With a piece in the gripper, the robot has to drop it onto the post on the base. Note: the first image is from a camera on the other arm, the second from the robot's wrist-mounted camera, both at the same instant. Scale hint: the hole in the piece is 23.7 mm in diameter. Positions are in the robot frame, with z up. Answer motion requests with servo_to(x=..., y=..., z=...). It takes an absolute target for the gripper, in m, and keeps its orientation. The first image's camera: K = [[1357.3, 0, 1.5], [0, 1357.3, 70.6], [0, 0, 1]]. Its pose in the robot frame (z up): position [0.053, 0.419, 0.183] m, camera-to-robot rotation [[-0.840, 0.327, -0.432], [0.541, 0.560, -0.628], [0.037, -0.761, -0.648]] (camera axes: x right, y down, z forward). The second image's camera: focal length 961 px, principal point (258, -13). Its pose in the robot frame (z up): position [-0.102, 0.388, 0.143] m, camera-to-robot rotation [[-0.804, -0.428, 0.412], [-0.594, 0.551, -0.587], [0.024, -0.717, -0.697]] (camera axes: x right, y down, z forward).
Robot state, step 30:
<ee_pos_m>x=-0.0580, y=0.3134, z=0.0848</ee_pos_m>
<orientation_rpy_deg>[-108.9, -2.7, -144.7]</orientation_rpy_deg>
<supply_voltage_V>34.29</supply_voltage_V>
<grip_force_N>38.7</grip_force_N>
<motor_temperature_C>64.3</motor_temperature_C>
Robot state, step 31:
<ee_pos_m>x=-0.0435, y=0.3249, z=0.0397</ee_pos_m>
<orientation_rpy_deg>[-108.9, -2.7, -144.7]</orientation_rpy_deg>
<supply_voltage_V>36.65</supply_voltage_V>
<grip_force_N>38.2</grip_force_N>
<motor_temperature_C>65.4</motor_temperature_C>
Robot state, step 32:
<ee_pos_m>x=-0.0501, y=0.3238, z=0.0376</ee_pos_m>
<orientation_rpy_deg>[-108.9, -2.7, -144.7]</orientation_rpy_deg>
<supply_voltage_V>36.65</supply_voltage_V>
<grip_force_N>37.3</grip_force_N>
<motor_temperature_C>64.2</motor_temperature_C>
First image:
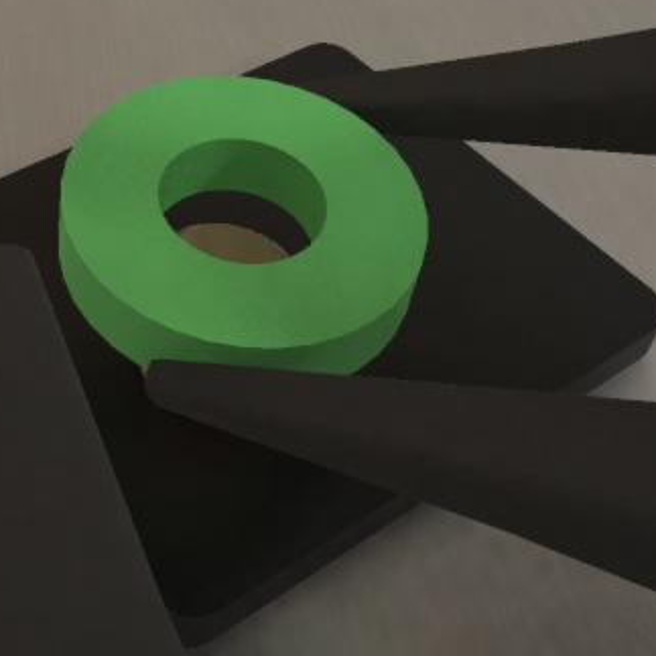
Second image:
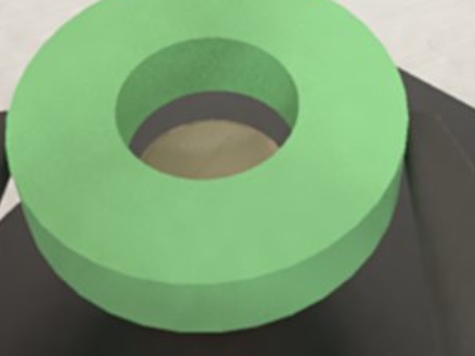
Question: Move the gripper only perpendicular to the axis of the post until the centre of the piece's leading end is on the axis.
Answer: servo_to(x=-0.0501, y=0.3238, z=0.0376)
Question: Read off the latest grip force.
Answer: 37.3 N
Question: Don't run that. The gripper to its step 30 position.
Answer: servo_to(x=-0.0580, y=0.3134, z=0.0848)
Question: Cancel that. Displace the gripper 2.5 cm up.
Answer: servo_to(x=-0.0501, y=0.3238, z=0.0626)
